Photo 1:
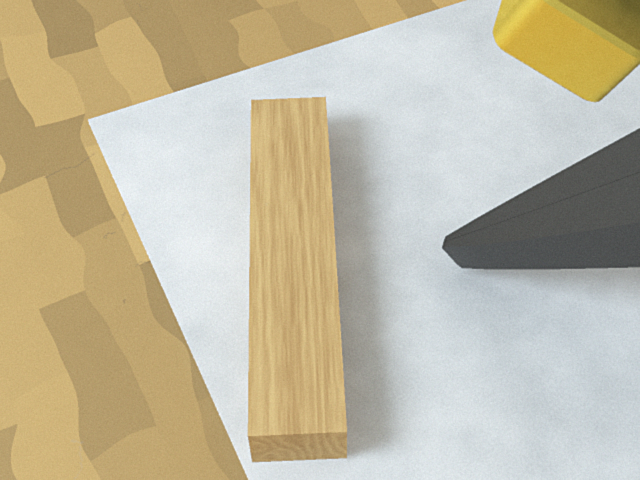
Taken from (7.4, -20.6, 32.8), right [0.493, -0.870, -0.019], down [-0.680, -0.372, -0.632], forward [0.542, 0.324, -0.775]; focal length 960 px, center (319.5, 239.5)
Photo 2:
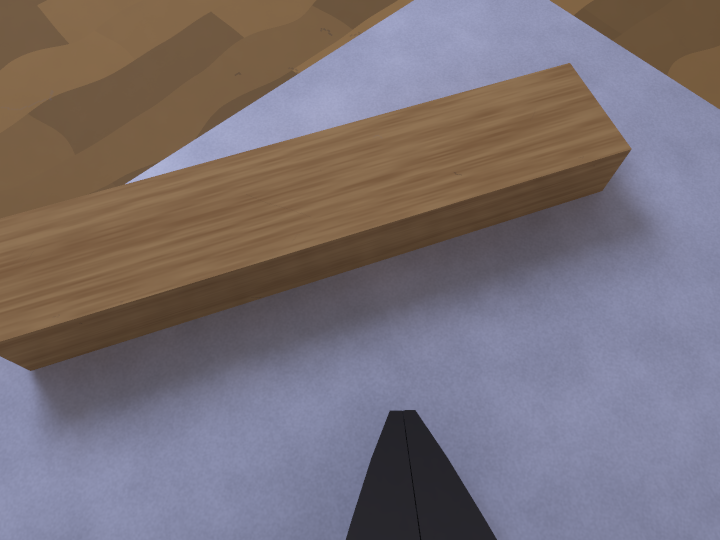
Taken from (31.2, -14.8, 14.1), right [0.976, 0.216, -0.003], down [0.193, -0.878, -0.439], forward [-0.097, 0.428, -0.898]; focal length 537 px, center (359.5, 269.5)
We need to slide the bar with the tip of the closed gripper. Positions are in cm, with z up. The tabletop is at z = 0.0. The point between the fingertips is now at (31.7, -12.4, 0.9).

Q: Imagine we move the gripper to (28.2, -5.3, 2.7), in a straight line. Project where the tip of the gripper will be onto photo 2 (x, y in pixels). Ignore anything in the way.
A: (327, 127)

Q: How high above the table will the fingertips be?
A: 2.7 cm

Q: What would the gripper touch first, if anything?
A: The bar
